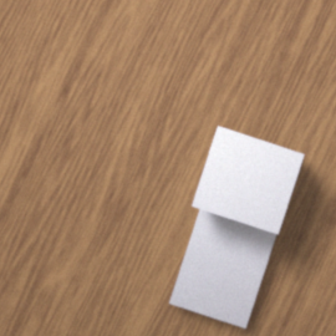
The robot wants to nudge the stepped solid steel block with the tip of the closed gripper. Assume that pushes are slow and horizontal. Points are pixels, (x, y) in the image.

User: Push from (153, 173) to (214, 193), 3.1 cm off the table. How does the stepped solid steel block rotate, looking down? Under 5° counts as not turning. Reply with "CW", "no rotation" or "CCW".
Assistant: no rotation
